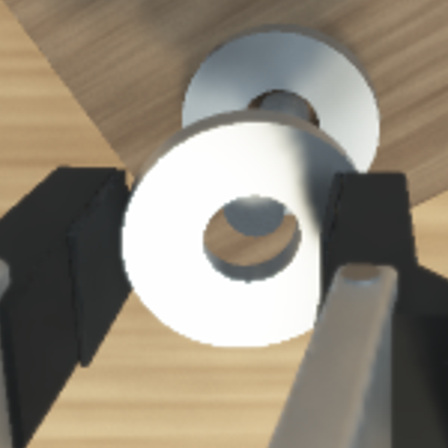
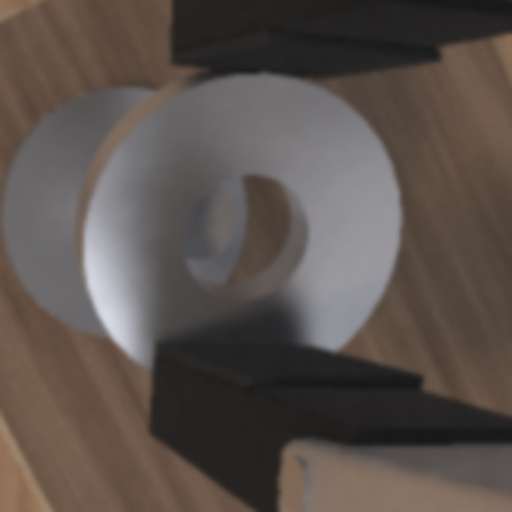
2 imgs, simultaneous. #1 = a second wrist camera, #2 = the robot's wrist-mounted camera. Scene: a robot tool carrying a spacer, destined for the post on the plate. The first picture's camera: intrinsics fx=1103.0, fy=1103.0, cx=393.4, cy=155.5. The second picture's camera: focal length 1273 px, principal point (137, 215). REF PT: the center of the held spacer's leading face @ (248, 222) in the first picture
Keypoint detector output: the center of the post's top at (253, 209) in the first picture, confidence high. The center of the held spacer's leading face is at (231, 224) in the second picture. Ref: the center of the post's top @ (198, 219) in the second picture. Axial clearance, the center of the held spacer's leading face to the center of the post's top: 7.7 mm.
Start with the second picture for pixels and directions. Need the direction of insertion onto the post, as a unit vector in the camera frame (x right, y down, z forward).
[-0.25, -0.02, 0.97]
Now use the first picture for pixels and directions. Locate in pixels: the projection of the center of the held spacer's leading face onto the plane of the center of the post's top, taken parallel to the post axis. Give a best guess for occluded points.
(255, 200)
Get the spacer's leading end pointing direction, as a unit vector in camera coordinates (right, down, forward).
[-0.22, -0.39, 0.89]
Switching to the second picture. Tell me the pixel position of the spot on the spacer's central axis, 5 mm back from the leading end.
(245, 236)
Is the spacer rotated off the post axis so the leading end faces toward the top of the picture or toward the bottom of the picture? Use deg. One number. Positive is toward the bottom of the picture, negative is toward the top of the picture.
-15
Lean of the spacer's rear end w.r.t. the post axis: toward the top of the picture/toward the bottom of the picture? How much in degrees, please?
down, 15°
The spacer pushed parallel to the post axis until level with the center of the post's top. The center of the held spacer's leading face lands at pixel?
(210, 222)
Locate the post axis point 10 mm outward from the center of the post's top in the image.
(224, 221)
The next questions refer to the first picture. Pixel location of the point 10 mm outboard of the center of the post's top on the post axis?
(244, 238)
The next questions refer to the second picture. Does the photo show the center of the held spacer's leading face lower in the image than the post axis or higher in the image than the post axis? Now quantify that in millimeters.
lower, 0.2 mm
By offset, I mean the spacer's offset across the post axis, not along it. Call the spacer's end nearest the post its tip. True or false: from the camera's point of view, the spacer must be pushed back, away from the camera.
False
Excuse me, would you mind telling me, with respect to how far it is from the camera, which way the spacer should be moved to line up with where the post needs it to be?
Nearer the camera
